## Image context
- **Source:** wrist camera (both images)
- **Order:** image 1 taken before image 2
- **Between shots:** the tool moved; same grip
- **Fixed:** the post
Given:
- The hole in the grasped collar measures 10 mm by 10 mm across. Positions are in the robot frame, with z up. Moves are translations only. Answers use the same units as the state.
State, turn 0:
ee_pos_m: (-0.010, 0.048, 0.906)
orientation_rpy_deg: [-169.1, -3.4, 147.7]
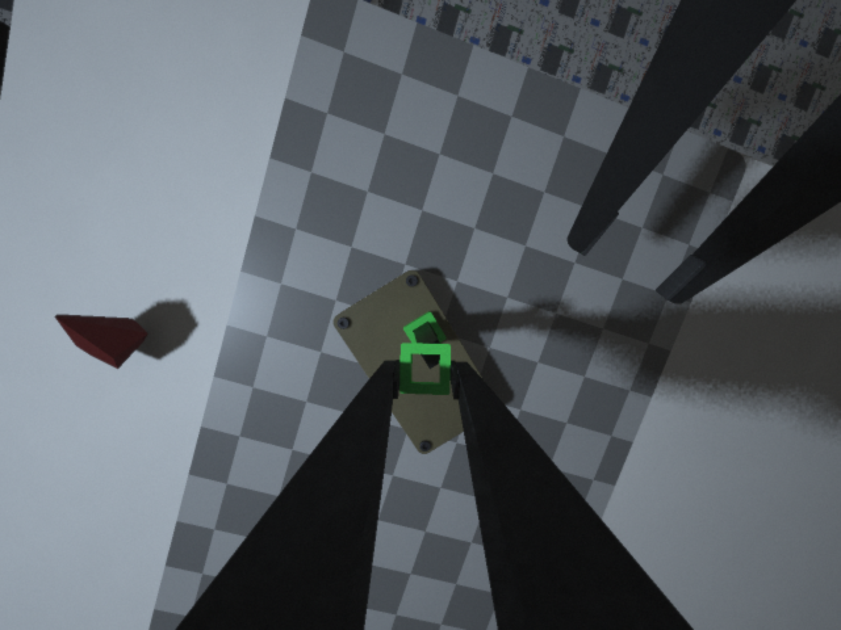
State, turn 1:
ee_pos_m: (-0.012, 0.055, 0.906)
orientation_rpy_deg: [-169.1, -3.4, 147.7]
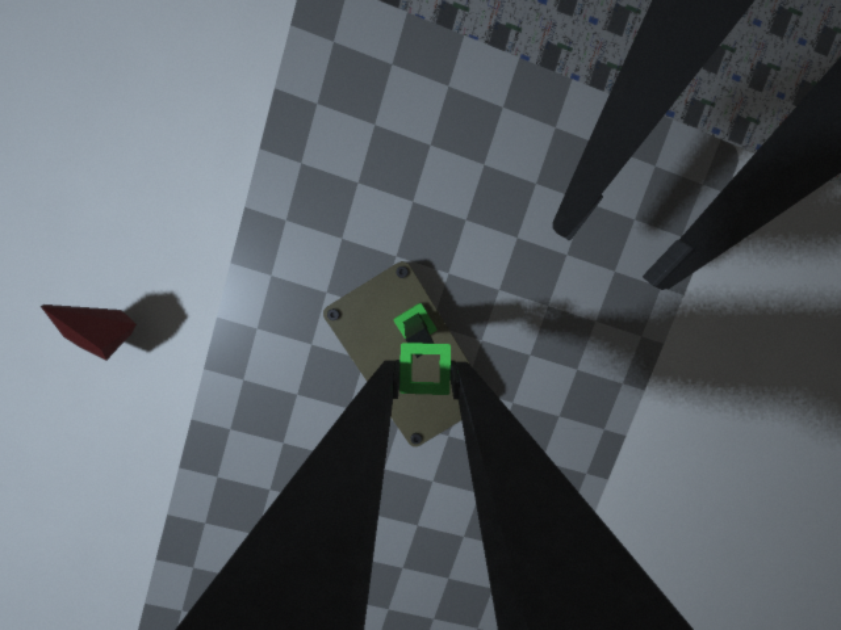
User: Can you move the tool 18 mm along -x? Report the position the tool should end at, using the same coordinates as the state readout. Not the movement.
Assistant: (-0.030, 0.055, 0.906)
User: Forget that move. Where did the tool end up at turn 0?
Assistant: (-0.010, 0.048, 0.906)
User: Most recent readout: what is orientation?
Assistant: [-169.1, -3.4, 147.7]
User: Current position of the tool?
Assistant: (-0.012, 0.055, 0.906)
